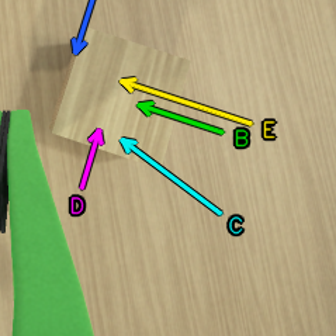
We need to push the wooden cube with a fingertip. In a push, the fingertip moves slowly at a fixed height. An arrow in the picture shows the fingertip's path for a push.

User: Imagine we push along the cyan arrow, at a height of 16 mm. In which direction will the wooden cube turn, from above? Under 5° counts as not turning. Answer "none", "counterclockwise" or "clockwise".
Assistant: clockwise
